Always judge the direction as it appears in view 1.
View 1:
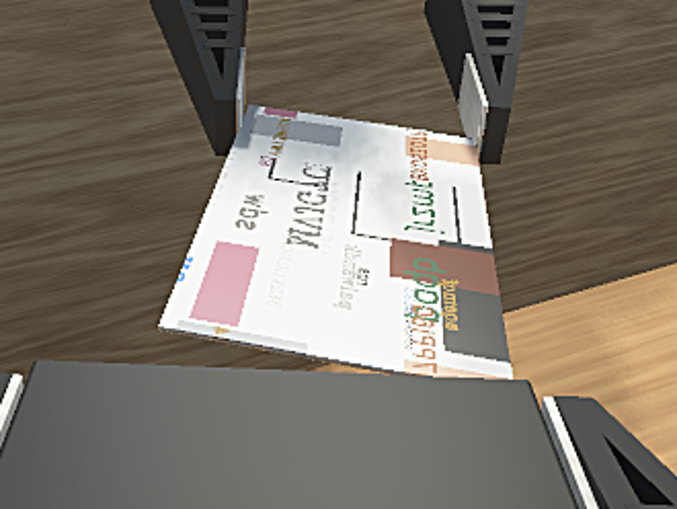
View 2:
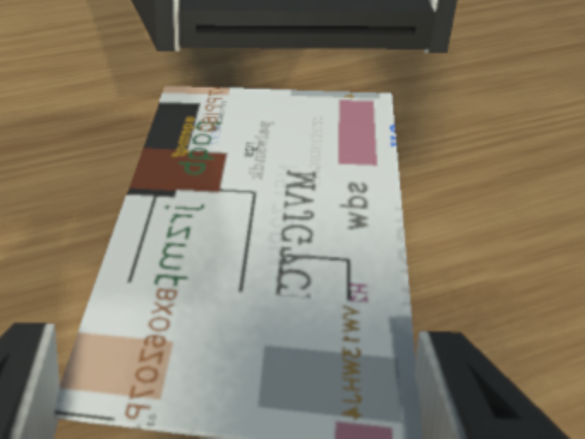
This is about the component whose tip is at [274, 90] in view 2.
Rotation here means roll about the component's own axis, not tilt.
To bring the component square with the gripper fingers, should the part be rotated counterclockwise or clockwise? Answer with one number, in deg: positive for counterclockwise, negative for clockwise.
3.9
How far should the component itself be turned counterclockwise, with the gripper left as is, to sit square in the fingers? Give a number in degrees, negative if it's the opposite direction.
3.9
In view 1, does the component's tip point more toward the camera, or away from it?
Toward
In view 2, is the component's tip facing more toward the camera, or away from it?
Away
